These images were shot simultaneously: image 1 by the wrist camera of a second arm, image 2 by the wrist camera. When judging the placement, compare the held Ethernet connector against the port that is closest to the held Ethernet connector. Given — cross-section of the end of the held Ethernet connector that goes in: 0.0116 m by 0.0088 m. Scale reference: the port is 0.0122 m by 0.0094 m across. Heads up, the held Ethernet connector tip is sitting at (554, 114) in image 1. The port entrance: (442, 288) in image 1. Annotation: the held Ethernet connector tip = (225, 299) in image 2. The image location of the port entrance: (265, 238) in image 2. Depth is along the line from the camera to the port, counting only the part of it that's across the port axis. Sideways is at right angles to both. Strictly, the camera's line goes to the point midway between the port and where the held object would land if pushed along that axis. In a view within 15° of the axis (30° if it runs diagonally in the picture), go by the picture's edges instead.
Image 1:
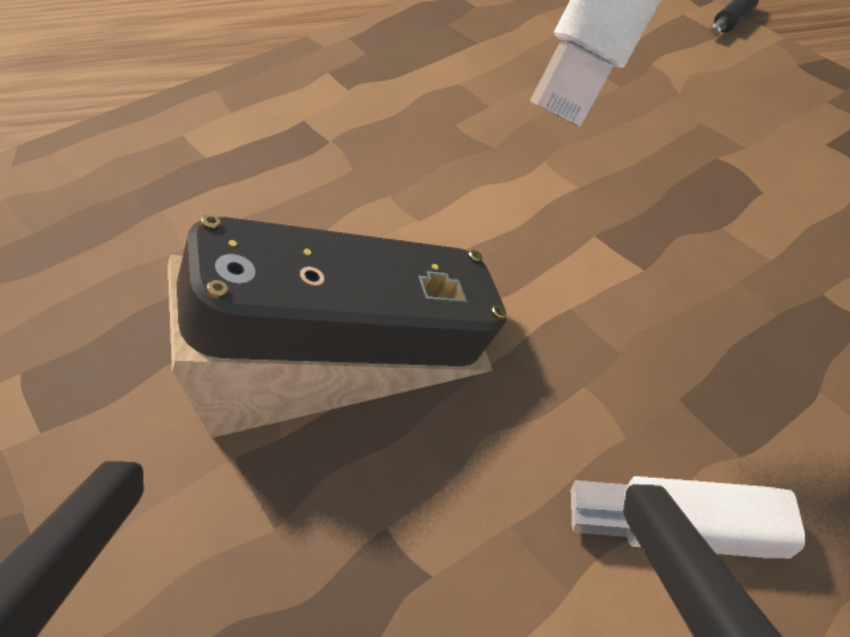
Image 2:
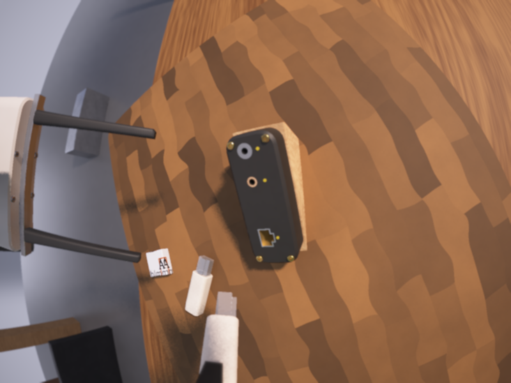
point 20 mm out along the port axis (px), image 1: (473, 240)
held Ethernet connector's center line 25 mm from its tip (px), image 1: (610, 7)
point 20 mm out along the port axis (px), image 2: (255, 254)
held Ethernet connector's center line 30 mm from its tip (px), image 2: (220, 353)
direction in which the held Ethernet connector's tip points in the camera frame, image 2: [-0.02, -0.42, 0.91]
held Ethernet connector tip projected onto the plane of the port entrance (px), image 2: (265, 238)
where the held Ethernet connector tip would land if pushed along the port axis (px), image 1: (443, 289)

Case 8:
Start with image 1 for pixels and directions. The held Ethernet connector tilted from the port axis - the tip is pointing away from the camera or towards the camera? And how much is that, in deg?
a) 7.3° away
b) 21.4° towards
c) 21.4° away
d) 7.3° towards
b

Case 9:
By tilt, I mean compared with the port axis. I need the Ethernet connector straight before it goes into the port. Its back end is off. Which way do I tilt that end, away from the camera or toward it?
Toward the camera.

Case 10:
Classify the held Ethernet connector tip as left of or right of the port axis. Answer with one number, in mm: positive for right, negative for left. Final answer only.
0.1

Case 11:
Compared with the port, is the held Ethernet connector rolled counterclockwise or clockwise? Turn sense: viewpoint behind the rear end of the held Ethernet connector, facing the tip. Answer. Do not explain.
clockwise
